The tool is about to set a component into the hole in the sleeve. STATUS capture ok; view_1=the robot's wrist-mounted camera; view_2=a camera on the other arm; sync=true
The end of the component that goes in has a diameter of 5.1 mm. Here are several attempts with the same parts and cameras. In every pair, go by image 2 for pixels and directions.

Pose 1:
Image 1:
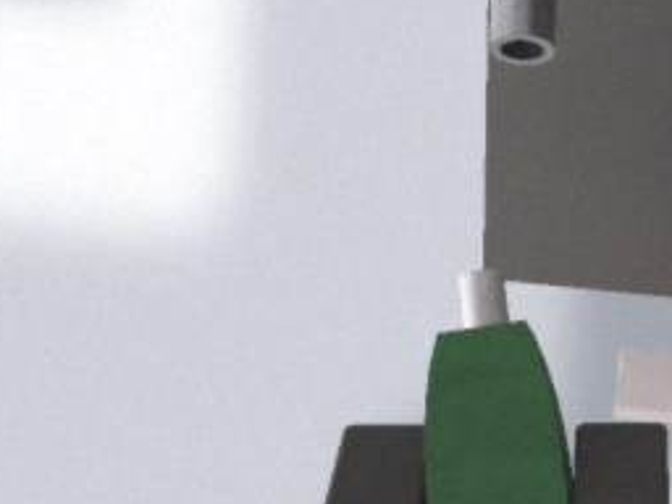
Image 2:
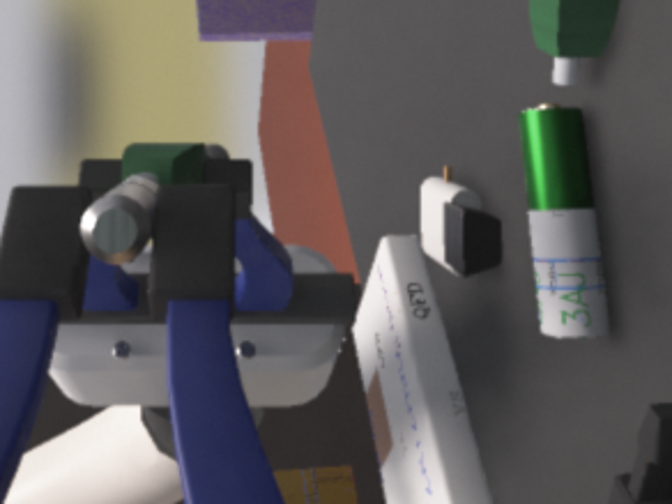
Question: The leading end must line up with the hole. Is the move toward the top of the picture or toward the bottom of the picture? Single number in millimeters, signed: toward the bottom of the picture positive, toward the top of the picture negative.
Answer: -0.6
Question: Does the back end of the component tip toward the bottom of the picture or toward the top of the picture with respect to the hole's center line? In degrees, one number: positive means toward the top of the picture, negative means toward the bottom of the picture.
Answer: 0
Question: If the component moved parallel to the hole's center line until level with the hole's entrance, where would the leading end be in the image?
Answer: [112, 210]

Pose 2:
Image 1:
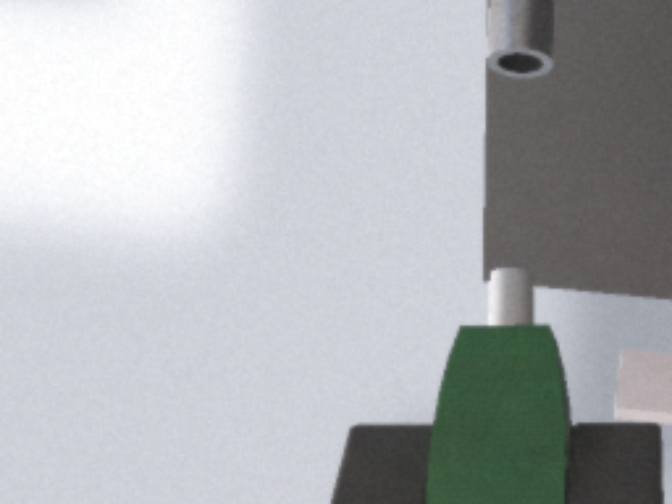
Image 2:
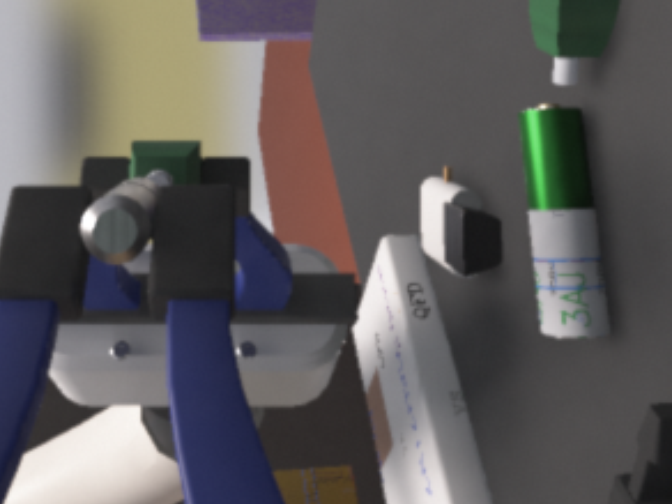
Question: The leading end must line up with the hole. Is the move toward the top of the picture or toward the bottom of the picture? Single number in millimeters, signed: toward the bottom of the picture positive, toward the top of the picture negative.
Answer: 0.0
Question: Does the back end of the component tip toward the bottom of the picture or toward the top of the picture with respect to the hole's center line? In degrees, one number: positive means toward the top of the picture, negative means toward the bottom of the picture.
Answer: 0
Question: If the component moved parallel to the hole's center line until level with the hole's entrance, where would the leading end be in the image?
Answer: [138, 206]

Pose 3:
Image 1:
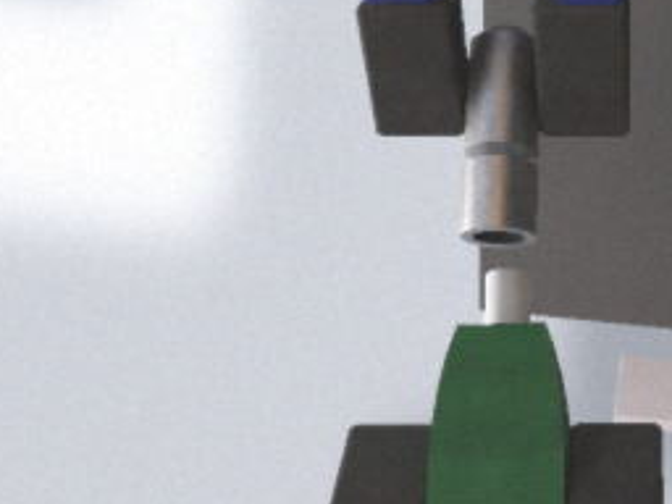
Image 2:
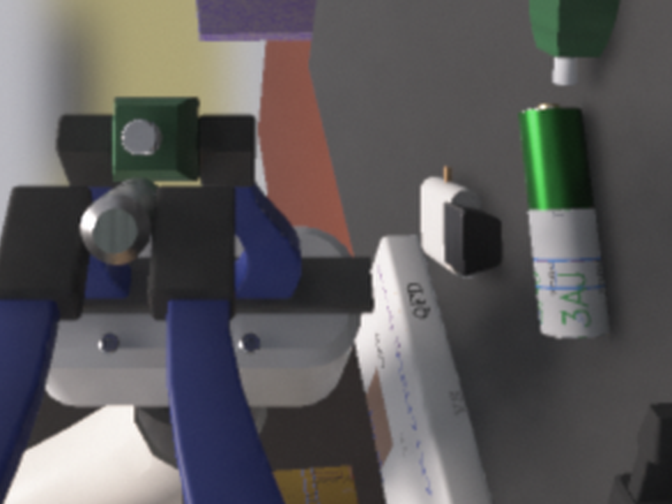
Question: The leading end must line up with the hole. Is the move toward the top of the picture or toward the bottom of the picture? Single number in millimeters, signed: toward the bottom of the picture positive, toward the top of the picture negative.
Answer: 9.8
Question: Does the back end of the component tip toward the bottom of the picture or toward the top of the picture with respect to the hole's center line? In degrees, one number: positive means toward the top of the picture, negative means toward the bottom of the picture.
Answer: -3
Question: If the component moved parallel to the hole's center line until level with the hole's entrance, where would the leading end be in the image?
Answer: [137, 137]
